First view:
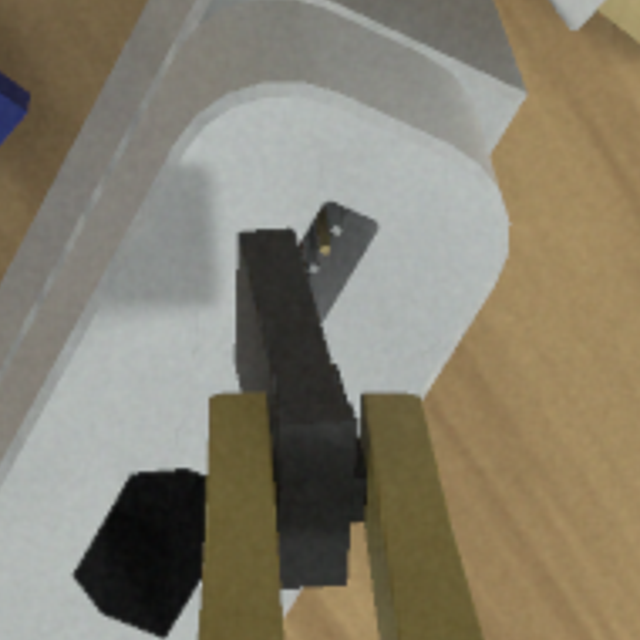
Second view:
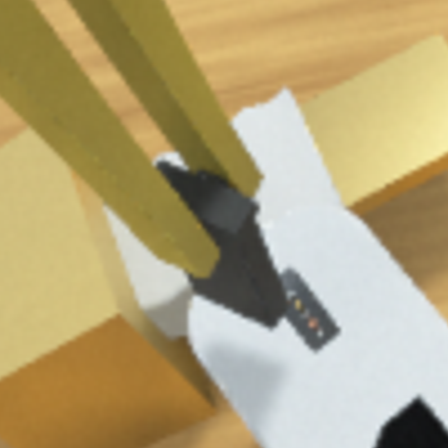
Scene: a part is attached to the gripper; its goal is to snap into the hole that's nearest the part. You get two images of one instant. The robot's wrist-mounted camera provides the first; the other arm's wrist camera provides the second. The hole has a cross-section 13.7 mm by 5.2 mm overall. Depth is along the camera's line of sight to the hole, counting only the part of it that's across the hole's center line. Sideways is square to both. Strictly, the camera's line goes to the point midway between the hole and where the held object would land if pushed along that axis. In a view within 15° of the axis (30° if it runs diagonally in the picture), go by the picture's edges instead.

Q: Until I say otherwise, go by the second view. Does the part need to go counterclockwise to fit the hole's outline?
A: No

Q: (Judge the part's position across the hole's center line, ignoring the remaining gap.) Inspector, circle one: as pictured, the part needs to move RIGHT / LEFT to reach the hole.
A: Right

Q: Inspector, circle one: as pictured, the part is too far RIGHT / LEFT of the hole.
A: Left
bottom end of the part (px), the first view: (263, 297)
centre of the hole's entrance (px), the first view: (314, 277)
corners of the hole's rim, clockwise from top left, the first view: (326, 198), (382, 223), (304, 353), (248, 329)
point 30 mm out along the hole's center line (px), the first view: (338, 480)
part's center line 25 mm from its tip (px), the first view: (315, 504)
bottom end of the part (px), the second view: (242, 300)
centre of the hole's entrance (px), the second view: (302, 308)
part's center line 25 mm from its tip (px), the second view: (197, 196)
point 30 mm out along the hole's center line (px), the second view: (222, 202)
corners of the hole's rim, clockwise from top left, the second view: (261, 287), (291, 264), (343, 331), (313, 355)
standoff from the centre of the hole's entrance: 9.4 mm
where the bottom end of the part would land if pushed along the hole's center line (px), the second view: (266, 329)
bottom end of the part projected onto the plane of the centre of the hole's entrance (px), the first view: (260, 242)

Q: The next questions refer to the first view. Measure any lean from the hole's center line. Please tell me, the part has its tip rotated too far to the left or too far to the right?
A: Too far to the left.
